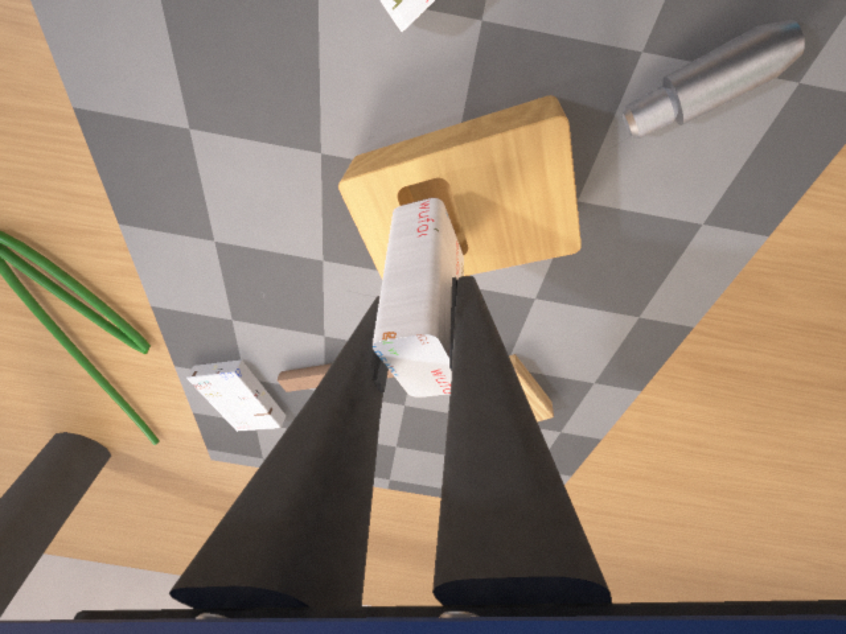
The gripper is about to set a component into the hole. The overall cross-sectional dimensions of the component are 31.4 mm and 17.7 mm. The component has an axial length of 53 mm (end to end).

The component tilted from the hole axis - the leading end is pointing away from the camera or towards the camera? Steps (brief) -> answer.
Leading end at x=430, y=237
50 mm back along its center line: x=422, y=360
If it were straight, that would be at x=413, y=338
The difference has a component of 22.7 px away from the camera
At about 2.55 px/mm, that's 22.7 / 2.55 = 8.9 mm
Its tail end leans asin(8.9 / 50) = 10° that way, so its leading end points towards the camera
Answer: Towards

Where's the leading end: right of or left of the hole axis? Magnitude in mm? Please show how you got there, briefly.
Leading end at x=430, y=237, hole at x=434, y=223
Gap along the axis ≈ 10.0 mm
Pushed straight in, it lands at x=432, y=223
Its miss has a component of 1.6 px left
Scale that way ≈ 2.72 px/mm
Offset = 1.6 / 2.72 = 0.6 mm
Answer: 0.6 mm left

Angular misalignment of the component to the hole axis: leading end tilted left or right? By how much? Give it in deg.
4 degrees left

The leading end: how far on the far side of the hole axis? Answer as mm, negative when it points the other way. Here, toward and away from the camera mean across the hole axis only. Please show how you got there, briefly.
Leading end at x=430, y=237, hole at x=434, y=223
Gap along the axis ≈ 10.0 mm
Pushed straight in, it lands at x=432, y=223
Its miss has a component of 0.0 px towards the camera
Scale that way ≈ 2.42 px/mm
Offset = 0.0 / 2.42 = 0.0 mm
Answer: 0.0

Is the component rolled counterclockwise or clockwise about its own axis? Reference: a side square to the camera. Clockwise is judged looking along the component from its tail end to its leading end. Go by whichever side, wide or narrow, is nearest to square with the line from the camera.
Counterclockwise
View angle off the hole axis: 30 degrees
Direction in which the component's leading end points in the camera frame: [0.05, -0.79, 0.61]
